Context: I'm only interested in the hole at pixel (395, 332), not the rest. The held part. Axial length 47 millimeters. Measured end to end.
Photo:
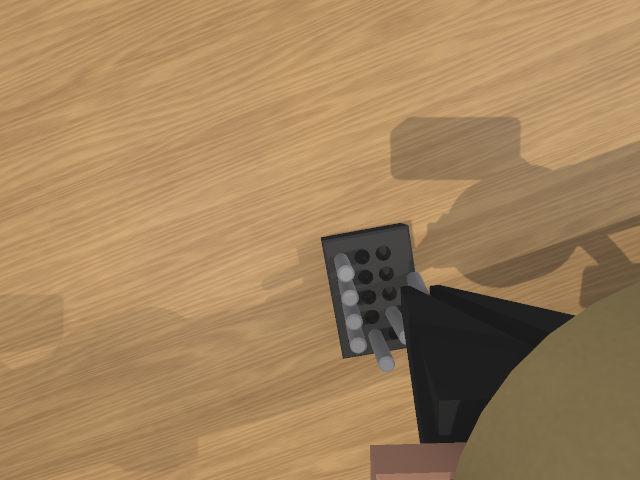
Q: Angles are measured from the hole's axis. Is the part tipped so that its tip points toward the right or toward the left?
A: Its tip points toward the right.
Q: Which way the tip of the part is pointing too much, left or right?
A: It points too much to the right.
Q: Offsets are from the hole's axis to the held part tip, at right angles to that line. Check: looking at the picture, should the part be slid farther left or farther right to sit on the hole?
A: Farther left
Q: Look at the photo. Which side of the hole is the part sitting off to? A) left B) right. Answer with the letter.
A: B
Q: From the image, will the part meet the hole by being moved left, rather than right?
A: Yes
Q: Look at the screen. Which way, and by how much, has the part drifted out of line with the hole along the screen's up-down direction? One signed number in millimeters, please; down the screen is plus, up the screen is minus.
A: -37 mm
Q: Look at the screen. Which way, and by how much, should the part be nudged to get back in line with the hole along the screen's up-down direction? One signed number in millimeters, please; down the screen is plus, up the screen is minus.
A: +37 mm
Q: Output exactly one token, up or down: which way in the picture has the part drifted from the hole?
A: up
